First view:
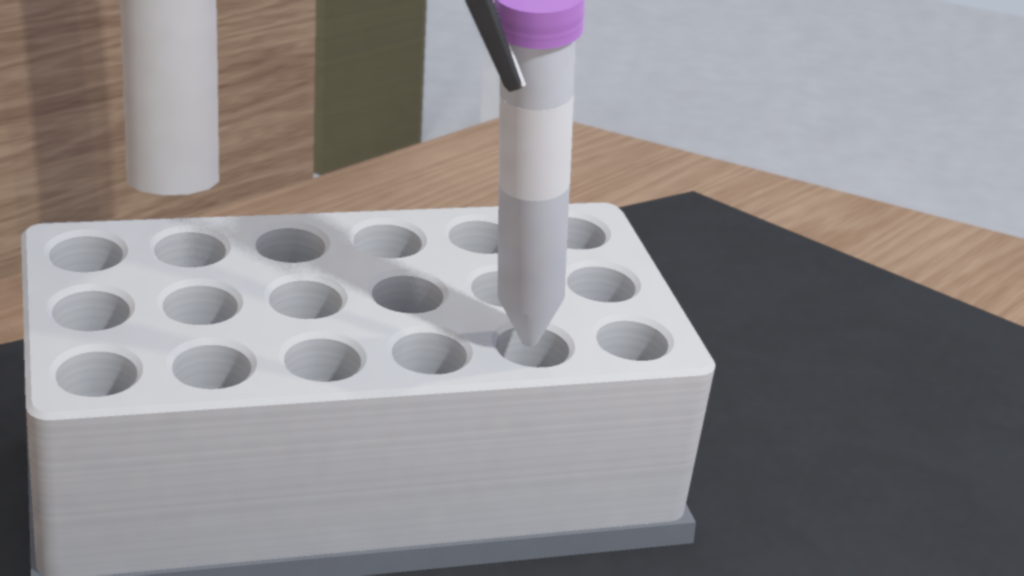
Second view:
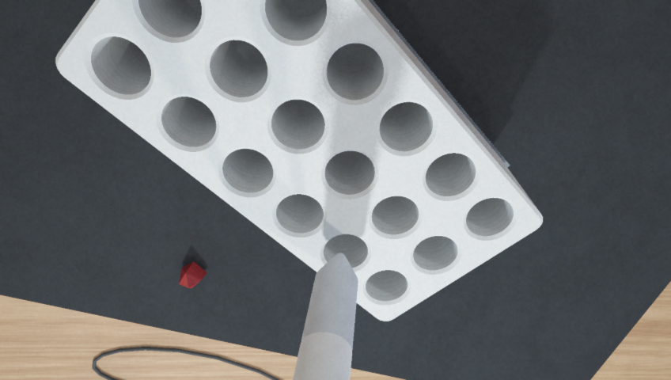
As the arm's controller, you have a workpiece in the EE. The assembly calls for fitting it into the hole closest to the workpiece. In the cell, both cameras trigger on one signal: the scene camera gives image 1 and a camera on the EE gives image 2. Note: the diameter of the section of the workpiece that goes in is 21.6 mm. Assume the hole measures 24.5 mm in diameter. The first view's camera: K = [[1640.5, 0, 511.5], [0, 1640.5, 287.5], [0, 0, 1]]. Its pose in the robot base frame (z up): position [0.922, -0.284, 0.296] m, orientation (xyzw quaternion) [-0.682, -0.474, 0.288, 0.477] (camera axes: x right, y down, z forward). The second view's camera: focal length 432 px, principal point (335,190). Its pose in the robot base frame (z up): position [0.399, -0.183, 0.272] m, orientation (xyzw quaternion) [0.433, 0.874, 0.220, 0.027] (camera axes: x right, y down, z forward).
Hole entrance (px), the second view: (345,254)
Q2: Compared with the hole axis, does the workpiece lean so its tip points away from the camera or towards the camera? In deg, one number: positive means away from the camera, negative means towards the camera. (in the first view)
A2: +5
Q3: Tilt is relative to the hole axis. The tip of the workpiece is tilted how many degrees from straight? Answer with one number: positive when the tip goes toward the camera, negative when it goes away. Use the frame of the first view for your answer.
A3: -5°
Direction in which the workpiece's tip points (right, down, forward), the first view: [-0.01, 0.80, 0.60]
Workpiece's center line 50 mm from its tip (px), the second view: (329,327)
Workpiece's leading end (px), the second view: (340,257)
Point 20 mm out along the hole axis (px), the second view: (347,280)
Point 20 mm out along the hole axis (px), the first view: (540,292)
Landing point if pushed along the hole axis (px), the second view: (340,254)
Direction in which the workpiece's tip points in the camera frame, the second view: [0.10, -0.48, 0.87]
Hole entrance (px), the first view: (533,343)
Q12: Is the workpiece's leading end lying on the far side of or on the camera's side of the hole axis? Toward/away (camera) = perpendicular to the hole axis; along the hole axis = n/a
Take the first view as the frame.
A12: Camera's side
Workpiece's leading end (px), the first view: (529,341)
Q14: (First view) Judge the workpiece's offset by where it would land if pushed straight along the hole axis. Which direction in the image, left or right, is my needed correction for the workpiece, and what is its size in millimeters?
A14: Right, 1.2 mm
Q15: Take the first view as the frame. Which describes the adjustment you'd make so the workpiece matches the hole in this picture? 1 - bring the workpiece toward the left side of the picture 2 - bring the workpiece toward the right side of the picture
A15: 2
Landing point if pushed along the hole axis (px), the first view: (528,347)
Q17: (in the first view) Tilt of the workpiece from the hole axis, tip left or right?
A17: Right
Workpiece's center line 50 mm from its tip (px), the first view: (533,214)
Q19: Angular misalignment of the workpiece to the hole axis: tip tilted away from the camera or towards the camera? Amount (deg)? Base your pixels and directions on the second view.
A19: Away, 3°
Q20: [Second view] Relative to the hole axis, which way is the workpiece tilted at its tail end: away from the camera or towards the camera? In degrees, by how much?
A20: Towards, 3°
